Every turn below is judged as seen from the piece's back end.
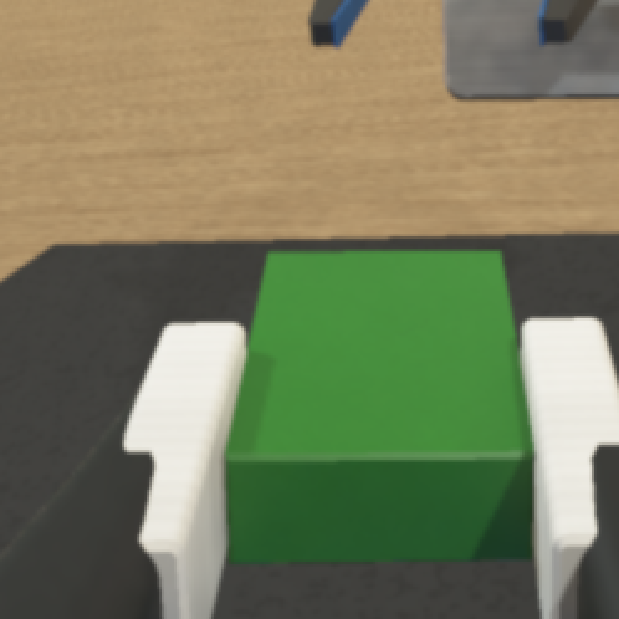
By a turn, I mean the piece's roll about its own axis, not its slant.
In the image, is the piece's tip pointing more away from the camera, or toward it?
away

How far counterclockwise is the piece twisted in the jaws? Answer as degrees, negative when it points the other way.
-1
